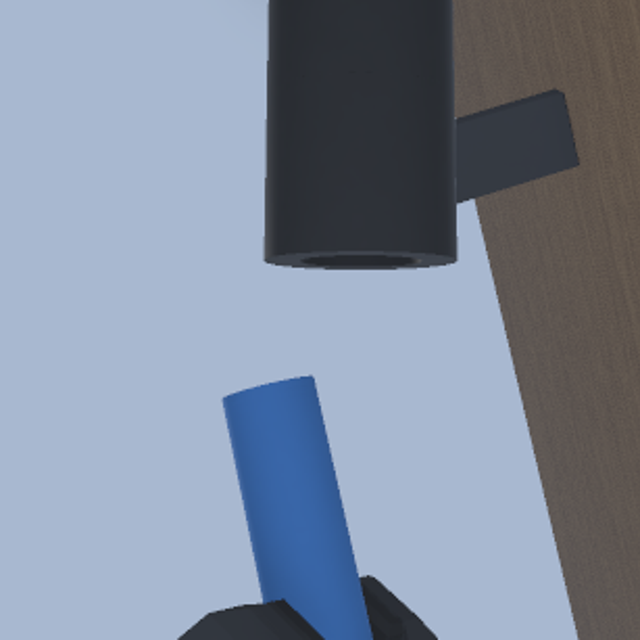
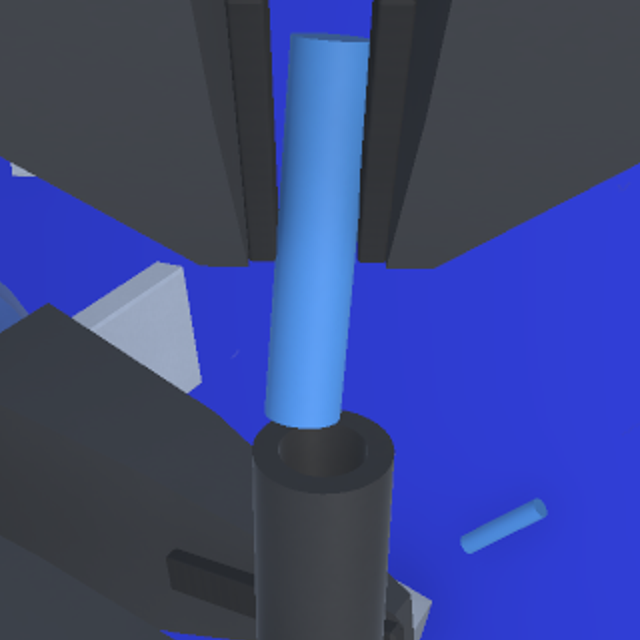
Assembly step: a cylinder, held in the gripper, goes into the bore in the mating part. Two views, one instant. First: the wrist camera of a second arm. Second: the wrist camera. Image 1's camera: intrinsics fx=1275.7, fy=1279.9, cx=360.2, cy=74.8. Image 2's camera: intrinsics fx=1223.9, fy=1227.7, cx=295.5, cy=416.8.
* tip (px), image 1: (267, 387)
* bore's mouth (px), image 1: (360, 261)
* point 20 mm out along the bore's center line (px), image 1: (360, 590)
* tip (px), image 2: (302, 413)
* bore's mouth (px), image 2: (323, 449)
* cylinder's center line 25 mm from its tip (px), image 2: (328, 95)
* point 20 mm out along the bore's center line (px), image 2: (327, 245)
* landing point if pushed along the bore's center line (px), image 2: (302, 491)
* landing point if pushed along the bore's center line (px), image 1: (270, 263)

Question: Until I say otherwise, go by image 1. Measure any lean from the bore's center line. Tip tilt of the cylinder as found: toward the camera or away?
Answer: As found, the tip is tilted 4.4° away from the camera.

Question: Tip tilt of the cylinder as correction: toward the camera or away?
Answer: As correction, the tip should be tilted 4.4° toward the camera.

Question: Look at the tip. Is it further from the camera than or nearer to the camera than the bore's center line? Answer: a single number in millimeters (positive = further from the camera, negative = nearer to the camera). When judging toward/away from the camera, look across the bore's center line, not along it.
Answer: 2

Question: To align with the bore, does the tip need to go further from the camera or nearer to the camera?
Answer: nearer

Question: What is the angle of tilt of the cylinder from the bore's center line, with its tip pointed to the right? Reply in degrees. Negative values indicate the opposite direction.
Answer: -13.5

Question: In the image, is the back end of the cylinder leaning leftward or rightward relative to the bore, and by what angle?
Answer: Rightward, 13.5°

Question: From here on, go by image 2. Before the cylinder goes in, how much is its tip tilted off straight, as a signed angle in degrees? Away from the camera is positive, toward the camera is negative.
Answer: -13.6°

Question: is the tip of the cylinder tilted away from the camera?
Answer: no
